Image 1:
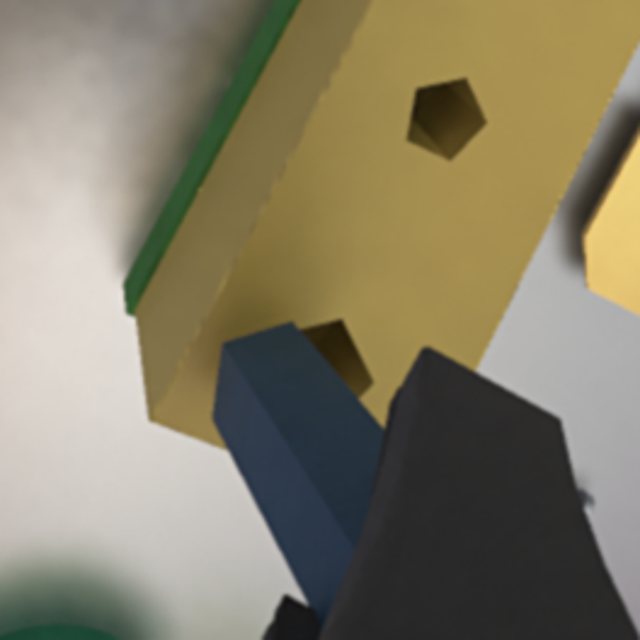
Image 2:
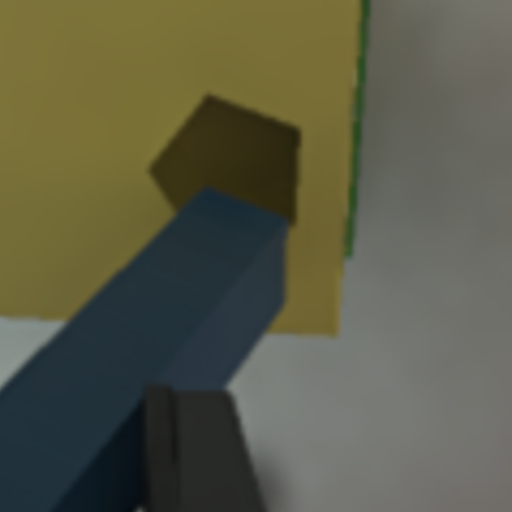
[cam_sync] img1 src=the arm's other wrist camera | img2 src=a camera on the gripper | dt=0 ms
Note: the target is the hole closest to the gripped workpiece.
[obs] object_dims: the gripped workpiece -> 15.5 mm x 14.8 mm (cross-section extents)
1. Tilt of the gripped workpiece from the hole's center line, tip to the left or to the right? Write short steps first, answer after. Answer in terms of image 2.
Tip at (226, 258)
50 mm back along its center line: (98, 406)
If it were straight, that would be at (183, 411)
The difference has a component of 85.8 px to the left
At about 11.48 px/mm, that's 85.8 / 11.48 = 7.5 mm
Its tail end leans asin(7.5 / 50) = 9° that way, so its tip points to the right
So: right

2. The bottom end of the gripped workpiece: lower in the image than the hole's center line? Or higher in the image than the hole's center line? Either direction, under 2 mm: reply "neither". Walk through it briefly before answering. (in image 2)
Tip at (226, 258), hole at (230, 174)
Gap along the axis ≈ 5.7 mm
Pushed straight in, it lands at (230, 244)
Its miss has a component of 70.0 px toward the bottom of the picture
Scale that way ≈ 8.89 px/mm
Offset = 70.0 / 8.89 = 7.9 mm
So: lower

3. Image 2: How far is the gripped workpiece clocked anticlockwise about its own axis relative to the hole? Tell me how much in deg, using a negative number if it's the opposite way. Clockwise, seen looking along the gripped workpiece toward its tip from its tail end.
+1

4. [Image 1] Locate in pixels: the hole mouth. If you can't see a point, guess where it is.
(310, 379)

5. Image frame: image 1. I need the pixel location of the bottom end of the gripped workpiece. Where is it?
(265, 380)

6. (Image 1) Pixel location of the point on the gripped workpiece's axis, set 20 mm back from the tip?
(300, 431)

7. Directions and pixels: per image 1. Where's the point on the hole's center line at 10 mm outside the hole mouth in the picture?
(323, 413)

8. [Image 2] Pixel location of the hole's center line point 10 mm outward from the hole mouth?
(223, 195)

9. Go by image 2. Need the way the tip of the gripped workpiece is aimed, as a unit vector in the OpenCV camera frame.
[0.30, -0.33, 0.89]

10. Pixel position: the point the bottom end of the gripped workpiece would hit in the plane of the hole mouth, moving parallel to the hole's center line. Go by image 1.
(260, 362)
